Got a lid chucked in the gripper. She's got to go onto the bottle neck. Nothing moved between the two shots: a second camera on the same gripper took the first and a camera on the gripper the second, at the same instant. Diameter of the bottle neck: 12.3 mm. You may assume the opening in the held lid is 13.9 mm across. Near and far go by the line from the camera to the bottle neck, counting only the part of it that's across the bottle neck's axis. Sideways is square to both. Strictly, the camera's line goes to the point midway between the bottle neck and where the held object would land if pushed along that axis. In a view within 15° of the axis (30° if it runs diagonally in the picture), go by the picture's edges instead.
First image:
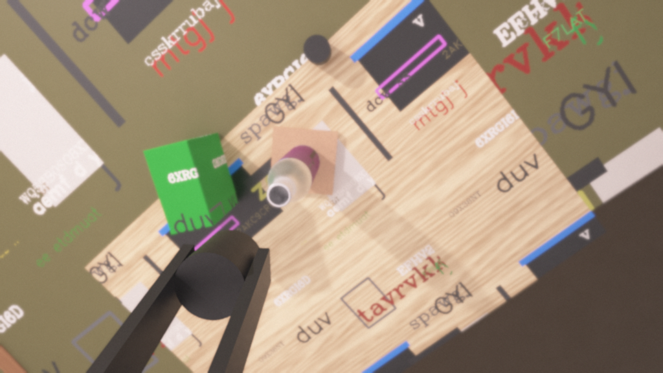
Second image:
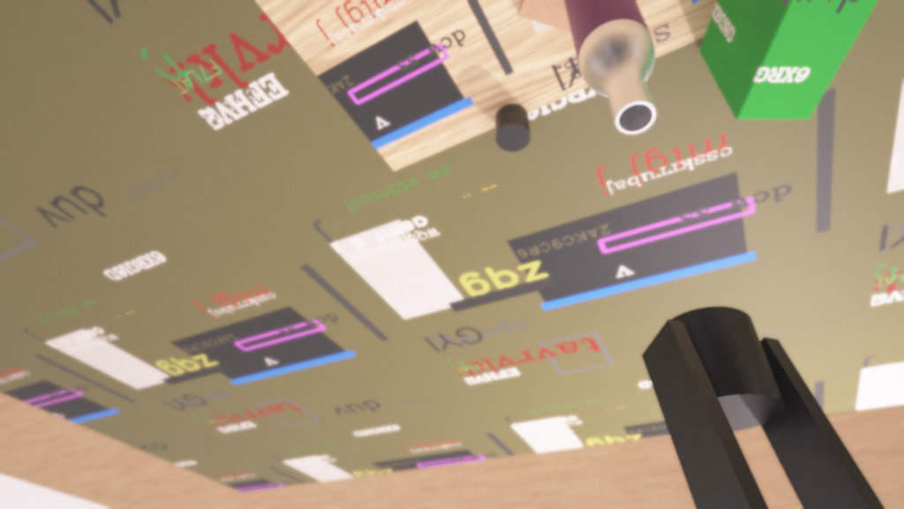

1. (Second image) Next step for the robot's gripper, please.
It's lined up and straight, so slide it straight on.
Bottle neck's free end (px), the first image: x=278, y=195
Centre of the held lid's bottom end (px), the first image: x=232, y=258
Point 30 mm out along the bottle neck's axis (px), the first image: x=266, y=213
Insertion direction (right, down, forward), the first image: [0.05, -0.22, 0.97]
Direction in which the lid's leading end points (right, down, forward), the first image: [0.07, -0.20, 0.98]
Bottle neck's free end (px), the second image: x=635, y=118
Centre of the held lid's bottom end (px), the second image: x=703, y=329
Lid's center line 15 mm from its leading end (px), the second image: x=724, y=395
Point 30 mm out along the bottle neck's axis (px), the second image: x=656, y=182
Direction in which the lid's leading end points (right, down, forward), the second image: [0.03, -0.78, 0.63]
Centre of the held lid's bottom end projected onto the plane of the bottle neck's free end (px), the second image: x=635, y=118
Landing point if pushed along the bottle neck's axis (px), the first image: x=278, y=195
